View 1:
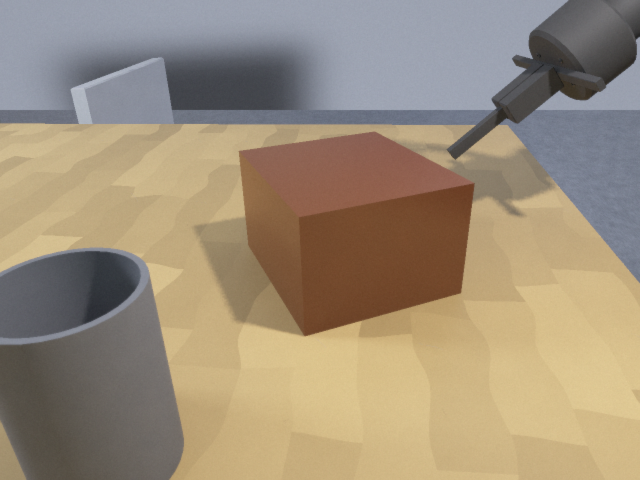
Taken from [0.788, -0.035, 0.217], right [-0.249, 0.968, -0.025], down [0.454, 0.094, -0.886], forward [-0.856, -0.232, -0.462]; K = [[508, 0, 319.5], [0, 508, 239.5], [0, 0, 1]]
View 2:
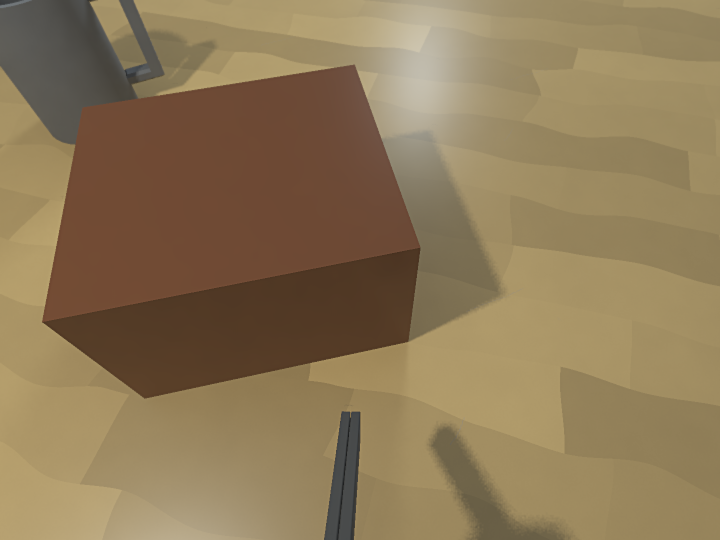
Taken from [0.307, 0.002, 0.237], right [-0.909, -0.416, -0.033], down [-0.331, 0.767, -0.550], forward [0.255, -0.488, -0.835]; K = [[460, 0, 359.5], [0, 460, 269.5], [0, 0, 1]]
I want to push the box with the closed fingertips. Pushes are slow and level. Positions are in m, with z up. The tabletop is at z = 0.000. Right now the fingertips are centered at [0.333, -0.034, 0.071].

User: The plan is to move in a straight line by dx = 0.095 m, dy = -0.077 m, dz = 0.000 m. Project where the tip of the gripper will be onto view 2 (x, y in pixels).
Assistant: [243, 197]

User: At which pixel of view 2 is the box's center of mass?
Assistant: [251, 229]

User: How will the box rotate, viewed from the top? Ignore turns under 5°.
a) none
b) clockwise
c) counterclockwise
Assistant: a
